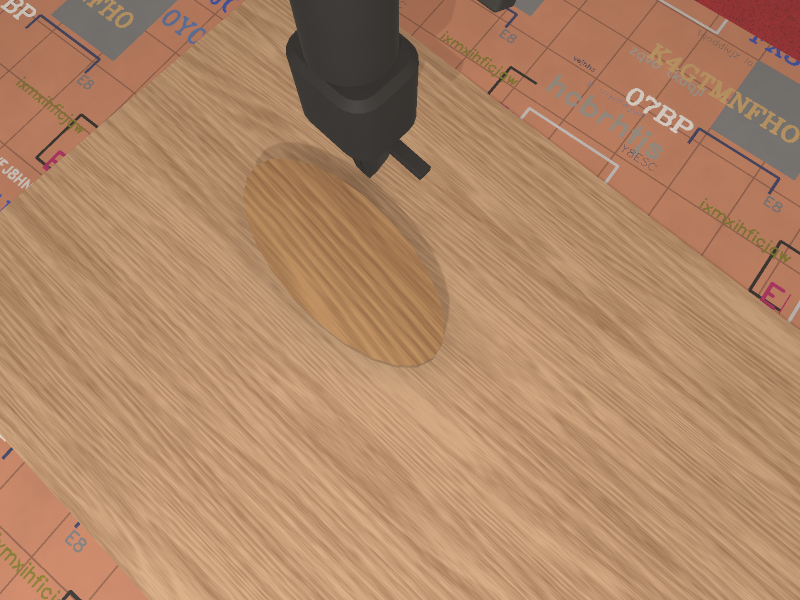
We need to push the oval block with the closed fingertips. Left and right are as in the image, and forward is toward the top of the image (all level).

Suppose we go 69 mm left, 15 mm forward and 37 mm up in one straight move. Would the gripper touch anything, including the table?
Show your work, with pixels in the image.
Path of the gripper's tip: [367, 169] to [264, 124]
Height above the table: 8 mm to 45 mm
Nothing is in the way.
Answer: No.
